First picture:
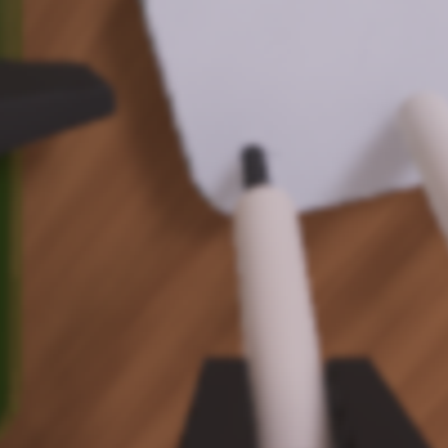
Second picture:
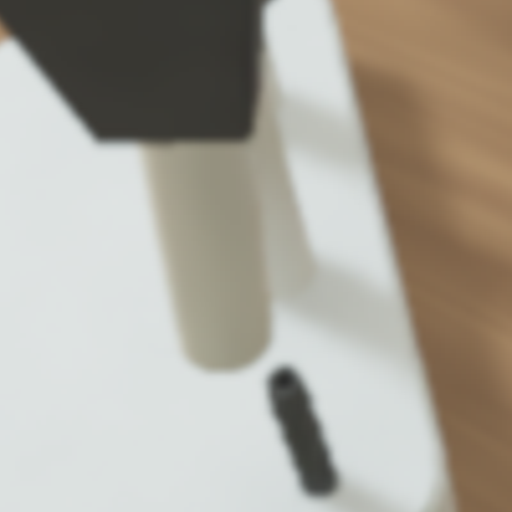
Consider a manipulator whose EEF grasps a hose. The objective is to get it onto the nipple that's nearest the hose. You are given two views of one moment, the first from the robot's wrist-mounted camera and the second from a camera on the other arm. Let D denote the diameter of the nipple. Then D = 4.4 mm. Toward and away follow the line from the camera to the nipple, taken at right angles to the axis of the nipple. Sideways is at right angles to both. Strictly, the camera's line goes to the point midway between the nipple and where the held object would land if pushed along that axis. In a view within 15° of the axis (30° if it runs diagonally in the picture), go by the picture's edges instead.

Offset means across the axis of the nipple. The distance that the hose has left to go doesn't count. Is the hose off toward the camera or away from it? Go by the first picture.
toward
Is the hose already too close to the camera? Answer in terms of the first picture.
Yes
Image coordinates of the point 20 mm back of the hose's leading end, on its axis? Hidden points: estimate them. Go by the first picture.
(275, 306)
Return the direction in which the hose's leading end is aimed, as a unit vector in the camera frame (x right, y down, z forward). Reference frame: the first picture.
[-0.01, -0.57, 0.82]
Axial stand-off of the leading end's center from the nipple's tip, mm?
7.0 mm
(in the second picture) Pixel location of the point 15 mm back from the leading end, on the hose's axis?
(207, 221)
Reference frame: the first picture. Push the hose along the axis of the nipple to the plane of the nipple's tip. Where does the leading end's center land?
(260, 187)
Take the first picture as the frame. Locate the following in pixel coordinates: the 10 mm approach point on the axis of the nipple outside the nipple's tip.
(265, 243)
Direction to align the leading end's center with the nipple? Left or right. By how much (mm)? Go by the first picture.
0.5 mm left
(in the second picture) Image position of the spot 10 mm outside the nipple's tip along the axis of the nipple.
(259, 312)
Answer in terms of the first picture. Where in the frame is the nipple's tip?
(260, 209)
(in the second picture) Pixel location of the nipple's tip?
(283, 379)
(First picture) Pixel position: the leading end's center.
(264, 210)
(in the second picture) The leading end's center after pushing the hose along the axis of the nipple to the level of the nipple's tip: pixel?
(243, 381)
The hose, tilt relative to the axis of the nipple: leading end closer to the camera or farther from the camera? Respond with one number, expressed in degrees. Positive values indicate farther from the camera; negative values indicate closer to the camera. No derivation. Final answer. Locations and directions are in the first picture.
-7
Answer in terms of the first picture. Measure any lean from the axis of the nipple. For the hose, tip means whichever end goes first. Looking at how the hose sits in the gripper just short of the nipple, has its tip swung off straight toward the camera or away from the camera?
Its tip has swung 7° toward the camera.
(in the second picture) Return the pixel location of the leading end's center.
(225, 335)
